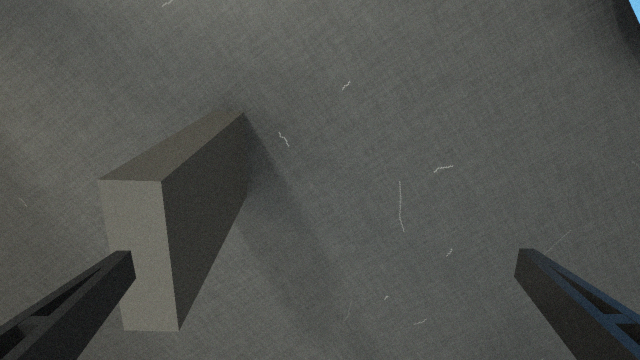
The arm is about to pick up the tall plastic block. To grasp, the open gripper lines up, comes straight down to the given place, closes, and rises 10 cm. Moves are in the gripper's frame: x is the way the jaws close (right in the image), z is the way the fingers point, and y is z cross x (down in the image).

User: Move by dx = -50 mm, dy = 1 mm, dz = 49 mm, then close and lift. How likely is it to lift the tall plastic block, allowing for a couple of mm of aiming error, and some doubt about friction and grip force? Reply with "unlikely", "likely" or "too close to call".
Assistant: likely

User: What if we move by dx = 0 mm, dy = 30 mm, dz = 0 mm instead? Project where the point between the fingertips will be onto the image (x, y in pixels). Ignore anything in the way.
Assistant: (324, 358)

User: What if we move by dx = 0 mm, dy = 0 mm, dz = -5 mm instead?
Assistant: (324, 274)

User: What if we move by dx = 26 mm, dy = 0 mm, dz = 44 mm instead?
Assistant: (398, 196)

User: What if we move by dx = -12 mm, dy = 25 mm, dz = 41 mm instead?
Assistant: (291, 263)

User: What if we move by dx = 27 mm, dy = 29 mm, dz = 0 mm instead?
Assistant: (422, 355)

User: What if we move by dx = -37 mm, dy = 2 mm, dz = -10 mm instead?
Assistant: (158, 296)
